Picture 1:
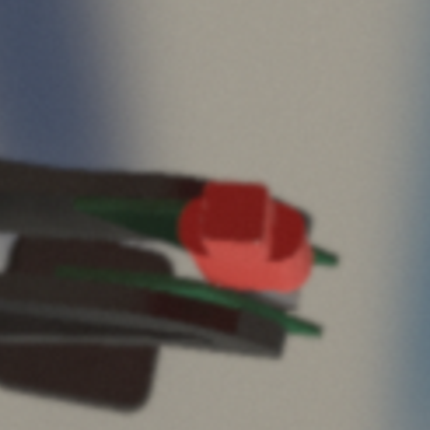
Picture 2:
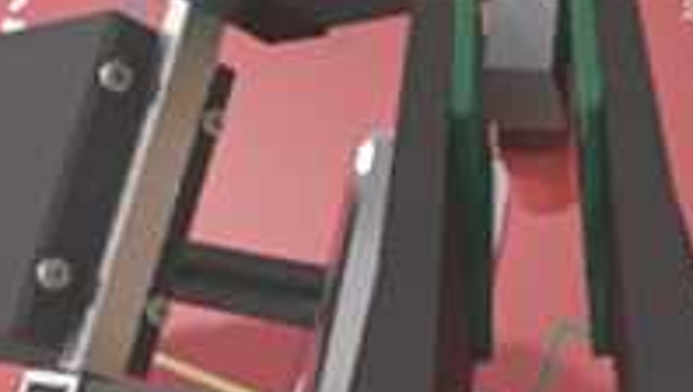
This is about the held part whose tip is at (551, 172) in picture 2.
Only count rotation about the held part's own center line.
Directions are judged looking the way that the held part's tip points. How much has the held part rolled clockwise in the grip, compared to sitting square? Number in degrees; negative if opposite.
7.6
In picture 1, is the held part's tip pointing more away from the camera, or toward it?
Toward
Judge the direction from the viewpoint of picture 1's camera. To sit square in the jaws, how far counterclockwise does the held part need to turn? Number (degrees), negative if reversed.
-7.6
